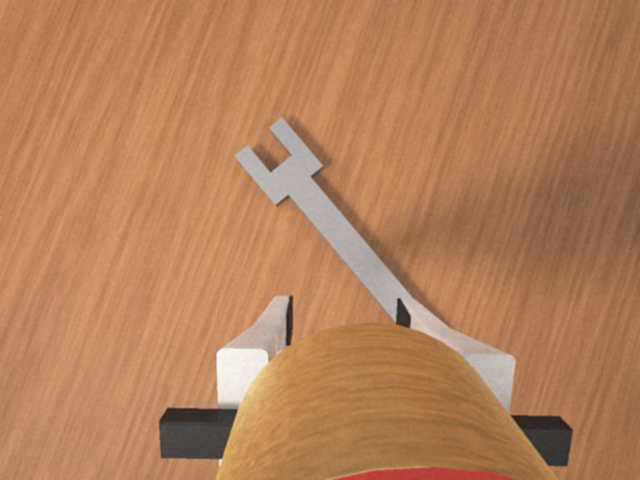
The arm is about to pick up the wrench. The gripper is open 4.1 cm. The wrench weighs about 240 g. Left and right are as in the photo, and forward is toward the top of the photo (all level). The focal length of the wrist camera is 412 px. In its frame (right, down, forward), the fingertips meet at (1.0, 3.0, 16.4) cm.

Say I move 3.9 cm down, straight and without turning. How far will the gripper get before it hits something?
All the way

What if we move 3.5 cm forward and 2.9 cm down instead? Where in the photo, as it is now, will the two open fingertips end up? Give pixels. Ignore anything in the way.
(296, 232) and (383, 235)

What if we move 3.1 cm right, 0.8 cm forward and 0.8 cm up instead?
(373, 295) and (480, 298)

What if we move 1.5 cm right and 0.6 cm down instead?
(330, 312) and (429, 314)
